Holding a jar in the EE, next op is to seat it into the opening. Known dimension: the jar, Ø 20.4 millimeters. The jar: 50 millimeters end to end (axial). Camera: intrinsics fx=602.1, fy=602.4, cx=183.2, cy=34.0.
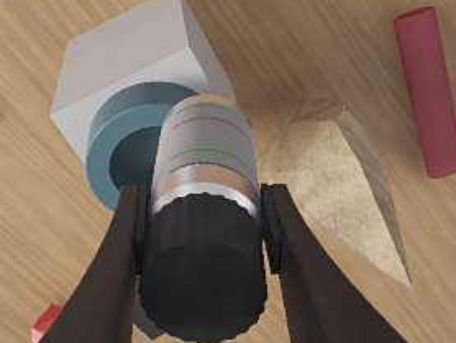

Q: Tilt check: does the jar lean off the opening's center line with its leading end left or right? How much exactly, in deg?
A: right, 7 degrees

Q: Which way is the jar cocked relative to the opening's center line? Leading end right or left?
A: right

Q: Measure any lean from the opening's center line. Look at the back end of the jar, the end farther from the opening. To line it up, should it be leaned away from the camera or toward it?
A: Away

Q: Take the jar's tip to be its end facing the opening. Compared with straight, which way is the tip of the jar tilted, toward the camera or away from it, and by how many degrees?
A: Away from the camera, 4°

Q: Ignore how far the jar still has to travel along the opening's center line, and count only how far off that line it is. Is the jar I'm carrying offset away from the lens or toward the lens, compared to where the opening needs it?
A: It's offset toward the lens.

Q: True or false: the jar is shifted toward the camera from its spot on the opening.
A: True
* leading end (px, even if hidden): (207, 131)
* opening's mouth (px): (157, 167)
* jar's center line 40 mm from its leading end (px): (203, 250)
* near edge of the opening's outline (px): (151, 126)
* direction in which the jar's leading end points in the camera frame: [0.05, -0.34, 0.94]
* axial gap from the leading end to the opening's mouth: 3.2 mm
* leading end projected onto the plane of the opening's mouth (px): (205, 123)
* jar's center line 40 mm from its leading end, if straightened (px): (232, 262)
